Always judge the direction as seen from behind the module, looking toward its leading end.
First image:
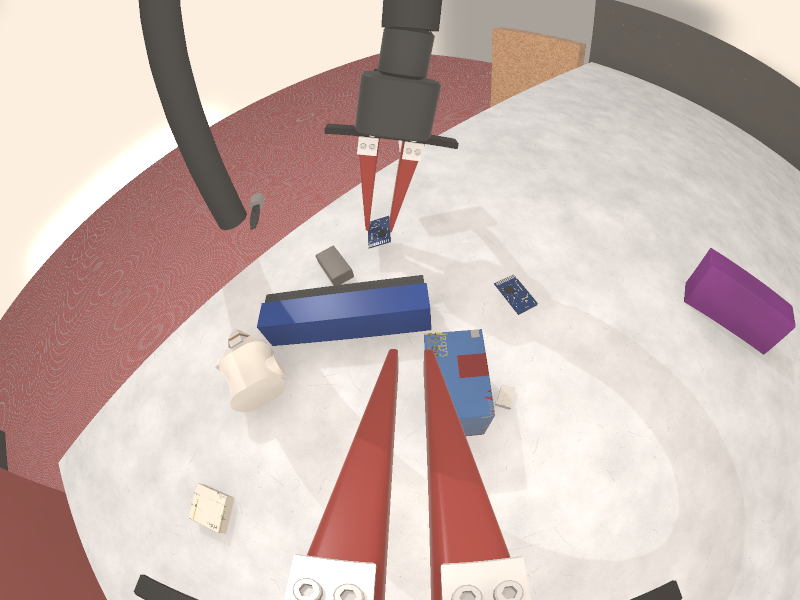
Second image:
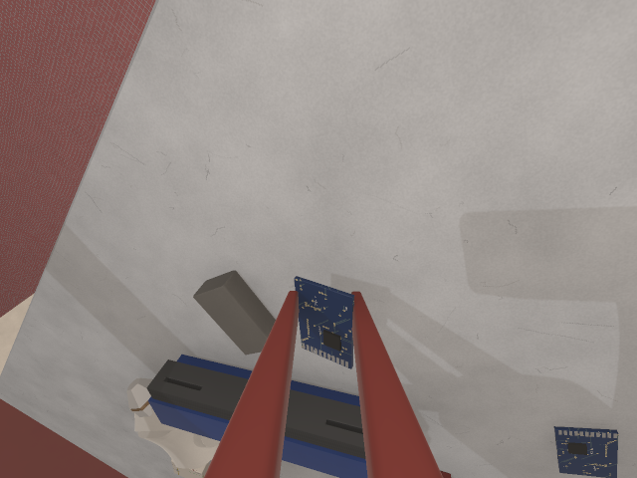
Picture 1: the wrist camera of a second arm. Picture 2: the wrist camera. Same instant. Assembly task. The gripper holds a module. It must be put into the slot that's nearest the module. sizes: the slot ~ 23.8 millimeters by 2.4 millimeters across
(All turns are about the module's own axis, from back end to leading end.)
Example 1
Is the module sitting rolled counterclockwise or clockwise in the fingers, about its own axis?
clockwise

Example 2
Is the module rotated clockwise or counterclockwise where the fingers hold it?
clockwise
